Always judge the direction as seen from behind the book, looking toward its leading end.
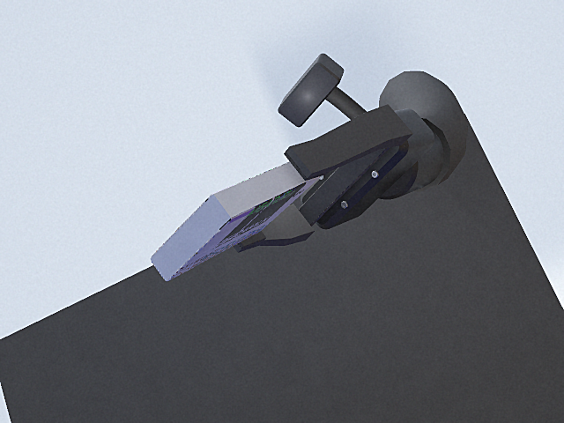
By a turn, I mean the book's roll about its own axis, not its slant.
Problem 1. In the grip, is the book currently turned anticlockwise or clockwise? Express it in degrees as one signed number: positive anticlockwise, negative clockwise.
4
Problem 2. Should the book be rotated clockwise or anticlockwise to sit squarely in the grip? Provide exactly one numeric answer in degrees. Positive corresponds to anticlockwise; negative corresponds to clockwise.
-4
